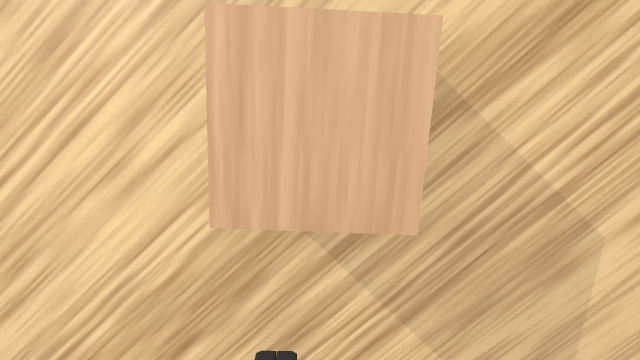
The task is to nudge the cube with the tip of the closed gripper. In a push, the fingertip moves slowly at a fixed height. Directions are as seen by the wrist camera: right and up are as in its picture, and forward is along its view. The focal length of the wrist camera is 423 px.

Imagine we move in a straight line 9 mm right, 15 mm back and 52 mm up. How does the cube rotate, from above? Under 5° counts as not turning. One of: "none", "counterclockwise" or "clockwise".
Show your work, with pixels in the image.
The push goes from (276, 356) to (309, 155).
In the image, it goes mostly up.
The center of mass is at (317, 114). Projected to the push's height, it's at (316, 108).
The push's line passes through the center of mass.
Pushing up, through the center of mass, slides it with almost no turn.
Answer: none
